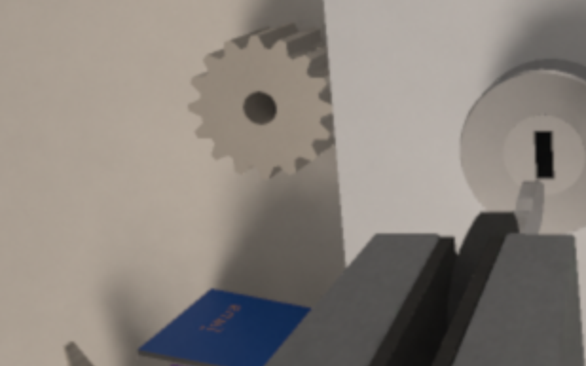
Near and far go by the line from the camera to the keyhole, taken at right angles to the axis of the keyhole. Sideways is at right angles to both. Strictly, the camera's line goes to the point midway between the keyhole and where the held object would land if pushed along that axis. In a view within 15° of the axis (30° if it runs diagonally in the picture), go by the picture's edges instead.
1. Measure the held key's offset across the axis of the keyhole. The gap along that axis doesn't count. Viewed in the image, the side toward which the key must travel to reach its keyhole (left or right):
Left

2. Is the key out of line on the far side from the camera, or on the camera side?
On the far side from the camera, 2.3 mm.

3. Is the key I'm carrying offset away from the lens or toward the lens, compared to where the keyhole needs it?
It's offset away from the lens.

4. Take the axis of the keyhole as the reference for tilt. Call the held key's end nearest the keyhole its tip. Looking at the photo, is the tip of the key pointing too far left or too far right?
It's pointing too far left.

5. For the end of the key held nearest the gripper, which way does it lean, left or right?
right

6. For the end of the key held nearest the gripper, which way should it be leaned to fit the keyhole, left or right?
left
